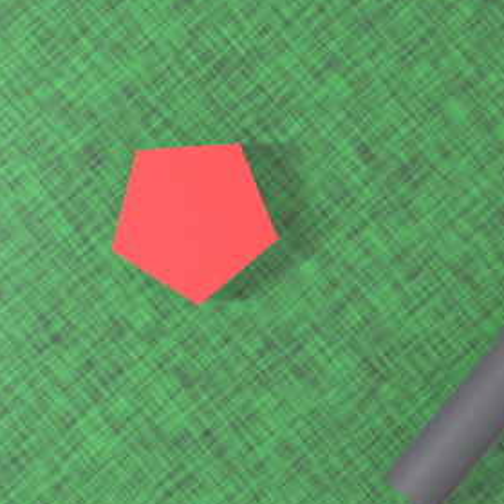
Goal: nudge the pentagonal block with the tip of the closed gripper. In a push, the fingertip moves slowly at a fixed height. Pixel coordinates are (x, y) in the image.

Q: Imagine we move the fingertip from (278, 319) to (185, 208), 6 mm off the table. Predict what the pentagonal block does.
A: It slides along with almost no turn.
